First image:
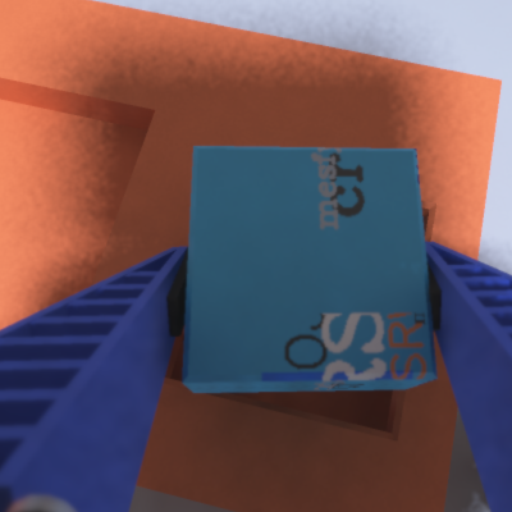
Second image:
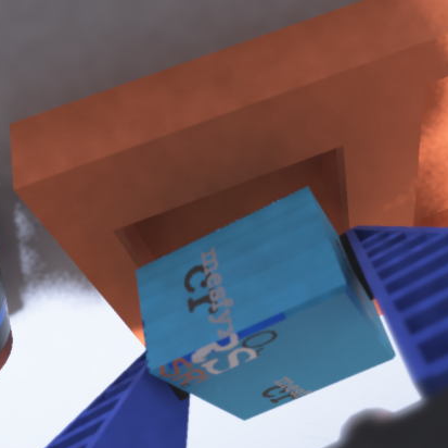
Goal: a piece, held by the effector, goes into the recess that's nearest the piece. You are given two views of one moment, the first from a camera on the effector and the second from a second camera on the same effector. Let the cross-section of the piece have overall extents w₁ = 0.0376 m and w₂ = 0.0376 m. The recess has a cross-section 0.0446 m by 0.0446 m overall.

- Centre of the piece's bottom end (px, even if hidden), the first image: (299, 287)
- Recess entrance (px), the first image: (300, 287)
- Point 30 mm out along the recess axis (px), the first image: (299, 241)
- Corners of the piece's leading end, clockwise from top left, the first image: (206, 197), (386, 199), (399, 384), (199, 388)
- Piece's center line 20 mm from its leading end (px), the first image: (307, 260)
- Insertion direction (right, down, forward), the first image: [0.00, 0.39, 0.92]
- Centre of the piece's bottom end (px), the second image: (258, 268)
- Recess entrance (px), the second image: (252, 253)
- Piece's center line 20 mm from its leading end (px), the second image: (281, 351)
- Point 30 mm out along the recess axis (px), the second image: (299, 373)
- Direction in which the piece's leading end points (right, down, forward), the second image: [-0.25, -0.76, 0.60]
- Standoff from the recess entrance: 5.0 mm
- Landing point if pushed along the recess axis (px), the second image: (251, 250)
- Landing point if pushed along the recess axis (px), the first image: (299, 293)

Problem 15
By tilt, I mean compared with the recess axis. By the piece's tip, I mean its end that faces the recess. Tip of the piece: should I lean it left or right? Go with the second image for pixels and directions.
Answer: Left.

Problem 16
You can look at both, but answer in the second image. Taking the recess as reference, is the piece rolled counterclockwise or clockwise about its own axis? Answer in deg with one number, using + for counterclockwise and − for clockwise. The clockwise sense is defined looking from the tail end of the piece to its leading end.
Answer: 14

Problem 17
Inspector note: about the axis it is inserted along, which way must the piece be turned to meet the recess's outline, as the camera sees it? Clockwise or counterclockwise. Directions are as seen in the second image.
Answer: clockwise

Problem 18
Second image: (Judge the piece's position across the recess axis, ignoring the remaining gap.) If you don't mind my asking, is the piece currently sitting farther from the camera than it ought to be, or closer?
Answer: closer

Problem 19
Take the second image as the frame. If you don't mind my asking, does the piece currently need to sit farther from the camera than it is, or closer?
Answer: farther

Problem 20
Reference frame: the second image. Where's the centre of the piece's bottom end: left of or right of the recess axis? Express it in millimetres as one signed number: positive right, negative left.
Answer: 0.0

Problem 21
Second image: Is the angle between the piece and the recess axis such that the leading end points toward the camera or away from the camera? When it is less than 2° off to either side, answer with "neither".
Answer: neither
